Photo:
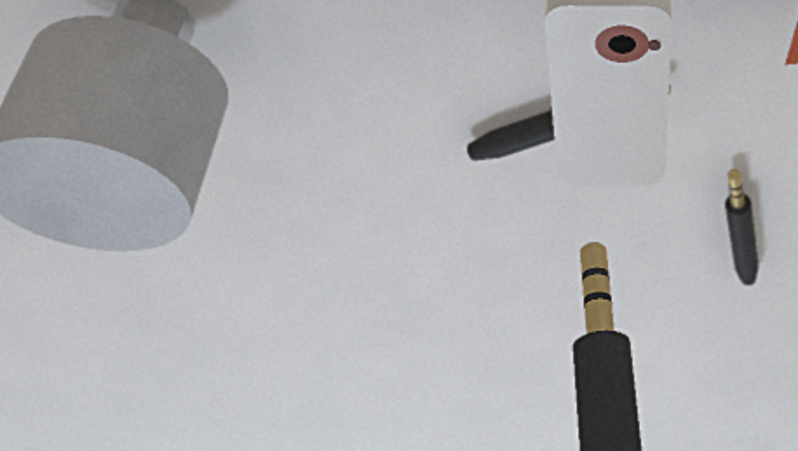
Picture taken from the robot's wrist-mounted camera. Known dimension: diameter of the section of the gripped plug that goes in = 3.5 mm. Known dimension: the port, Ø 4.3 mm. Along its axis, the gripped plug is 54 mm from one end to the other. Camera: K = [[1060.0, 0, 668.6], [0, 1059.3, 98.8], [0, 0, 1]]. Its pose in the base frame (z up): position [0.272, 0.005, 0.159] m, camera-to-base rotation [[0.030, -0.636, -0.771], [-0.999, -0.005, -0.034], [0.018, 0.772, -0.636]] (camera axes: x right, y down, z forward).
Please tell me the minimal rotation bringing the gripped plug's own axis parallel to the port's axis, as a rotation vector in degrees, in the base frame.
[-6, -1, 0]

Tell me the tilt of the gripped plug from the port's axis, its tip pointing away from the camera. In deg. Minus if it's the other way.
1

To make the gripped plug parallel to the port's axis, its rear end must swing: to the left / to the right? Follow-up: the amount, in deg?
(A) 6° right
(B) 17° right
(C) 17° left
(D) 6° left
D

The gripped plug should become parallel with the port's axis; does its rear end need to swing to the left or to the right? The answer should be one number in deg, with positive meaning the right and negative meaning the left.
-6

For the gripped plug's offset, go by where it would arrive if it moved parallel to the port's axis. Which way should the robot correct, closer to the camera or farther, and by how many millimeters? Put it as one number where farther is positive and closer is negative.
+0.9 mm

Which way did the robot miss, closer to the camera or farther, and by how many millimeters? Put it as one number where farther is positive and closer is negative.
-0.9 mm

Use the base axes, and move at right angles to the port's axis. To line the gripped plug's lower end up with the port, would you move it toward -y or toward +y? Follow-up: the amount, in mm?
3.4 mm -y

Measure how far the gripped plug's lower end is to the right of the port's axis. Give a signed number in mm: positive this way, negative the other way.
-3.5

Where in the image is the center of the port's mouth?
[622, 44]

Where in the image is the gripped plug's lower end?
[592, 246]

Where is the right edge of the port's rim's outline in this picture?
[635, 44]

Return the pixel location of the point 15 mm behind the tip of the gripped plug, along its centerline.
[602, 351]

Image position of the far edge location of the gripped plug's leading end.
[592, 251]

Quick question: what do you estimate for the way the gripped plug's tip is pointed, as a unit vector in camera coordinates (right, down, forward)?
[-0.12, -0.76, 0.64]

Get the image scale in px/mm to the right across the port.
6.5

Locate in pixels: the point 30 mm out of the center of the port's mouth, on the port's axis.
[619, 207]

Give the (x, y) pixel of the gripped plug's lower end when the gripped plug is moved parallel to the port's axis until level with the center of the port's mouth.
[599, 39]

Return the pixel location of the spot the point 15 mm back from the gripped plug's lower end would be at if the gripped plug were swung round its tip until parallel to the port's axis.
[589, 353]

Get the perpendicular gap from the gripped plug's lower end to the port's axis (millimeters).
3.6
